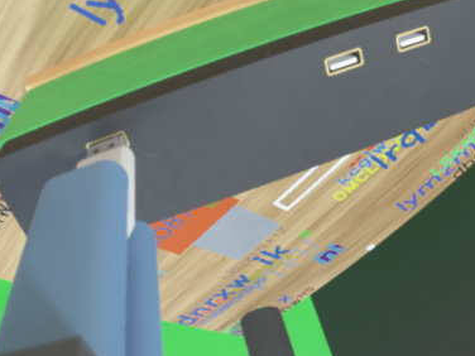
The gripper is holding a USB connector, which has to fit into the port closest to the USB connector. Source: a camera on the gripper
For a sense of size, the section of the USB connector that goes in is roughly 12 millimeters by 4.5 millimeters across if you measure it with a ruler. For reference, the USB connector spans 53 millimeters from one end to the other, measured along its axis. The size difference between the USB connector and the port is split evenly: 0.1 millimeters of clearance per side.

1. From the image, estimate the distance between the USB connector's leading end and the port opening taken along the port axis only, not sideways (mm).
1.1
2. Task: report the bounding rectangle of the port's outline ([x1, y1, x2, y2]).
[87, 132, 127, 157]
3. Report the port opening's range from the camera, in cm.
15.5 cm
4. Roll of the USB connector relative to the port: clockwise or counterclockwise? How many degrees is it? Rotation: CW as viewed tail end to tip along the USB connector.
0 degrees
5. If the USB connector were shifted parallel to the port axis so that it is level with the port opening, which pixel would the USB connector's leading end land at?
(107, 145)
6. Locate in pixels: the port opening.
(107, 145)
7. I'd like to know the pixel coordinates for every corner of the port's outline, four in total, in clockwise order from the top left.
(87, 145), (122, 132), (127, 145), (93, 157)
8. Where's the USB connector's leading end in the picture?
(107, 146)
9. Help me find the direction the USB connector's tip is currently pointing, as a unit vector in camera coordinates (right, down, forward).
[-0.03, -0.47, 0.88]
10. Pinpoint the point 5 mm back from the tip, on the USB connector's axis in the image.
(106, 153)
